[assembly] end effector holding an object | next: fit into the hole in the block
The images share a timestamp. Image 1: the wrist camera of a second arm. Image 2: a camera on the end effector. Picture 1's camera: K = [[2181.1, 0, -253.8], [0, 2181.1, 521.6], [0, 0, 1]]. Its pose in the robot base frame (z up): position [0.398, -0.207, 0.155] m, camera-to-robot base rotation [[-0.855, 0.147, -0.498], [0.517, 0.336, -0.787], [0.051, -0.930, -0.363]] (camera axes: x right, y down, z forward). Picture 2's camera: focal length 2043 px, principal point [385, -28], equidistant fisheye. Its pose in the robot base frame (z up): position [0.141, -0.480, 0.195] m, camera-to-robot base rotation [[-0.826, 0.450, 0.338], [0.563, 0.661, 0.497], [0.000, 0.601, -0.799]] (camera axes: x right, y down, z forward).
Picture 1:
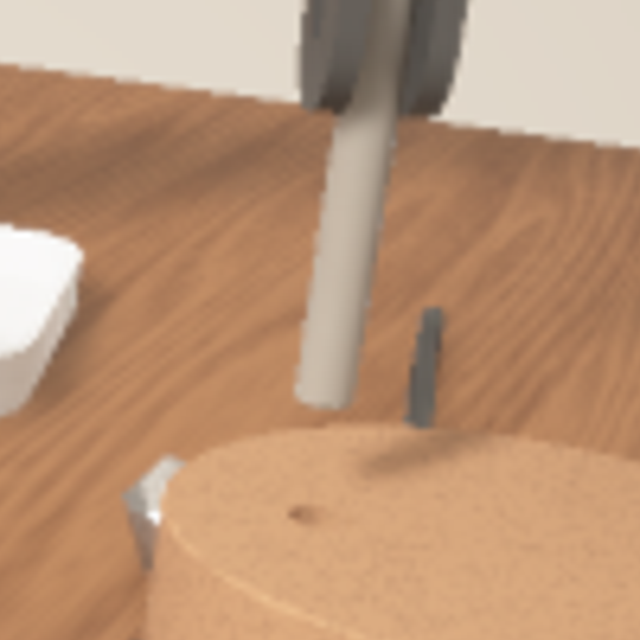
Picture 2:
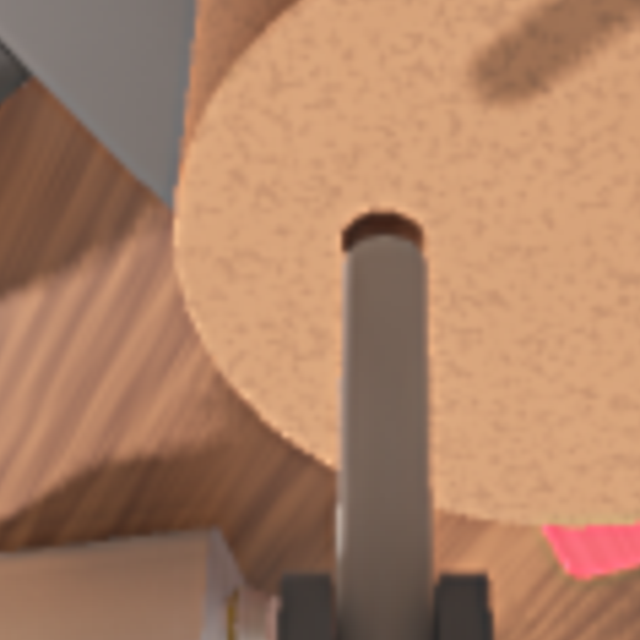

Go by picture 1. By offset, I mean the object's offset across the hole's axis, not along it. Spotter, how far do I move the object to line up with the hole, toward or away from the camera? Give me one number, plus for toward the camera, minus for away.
+8.6 mm

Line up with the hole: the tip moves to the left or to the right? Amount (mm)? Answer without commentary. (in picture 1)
Right, 1.9 mm

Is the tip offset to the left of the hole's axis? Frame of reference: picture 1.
Yes

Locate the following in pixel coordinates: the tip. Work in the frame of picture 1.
[323, 401]

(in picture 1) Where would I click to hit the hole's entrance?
[322, 517]

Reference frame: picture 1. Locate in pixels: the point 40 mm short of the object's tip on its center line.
[375, 64]

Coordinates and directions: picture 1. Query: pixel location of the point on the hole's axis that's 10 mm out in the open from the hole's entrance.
[334, 437]

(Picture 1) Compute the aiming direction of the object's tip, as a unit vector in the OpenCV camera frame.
[-0.05, 0.93, 0.36]

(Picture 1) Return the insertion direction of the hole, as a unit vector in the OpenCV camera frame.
[-0.05, 0.93, 0.36]

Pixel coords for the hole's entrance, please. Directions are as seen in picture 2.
[383, 241]

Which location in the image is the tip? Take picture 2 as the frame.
[385, 263]

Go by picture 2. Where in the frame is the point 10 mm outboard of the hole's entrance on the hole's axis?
[383, 323]

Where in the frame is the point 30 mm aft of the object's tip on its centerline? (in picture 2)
[385, 560]

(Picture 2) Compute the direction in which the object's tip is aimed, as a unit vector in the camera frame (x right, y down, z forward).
[0.00, -0.60, 0.80]

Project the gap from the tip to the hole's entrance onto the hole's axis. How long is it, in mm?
11.6 mm

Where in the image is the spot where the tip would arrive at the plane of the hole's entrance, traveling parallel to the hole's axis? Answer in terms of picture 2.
[385, 168]

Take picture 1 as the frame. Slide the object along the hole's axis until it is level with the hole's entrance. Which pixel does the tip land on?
[309, 491]
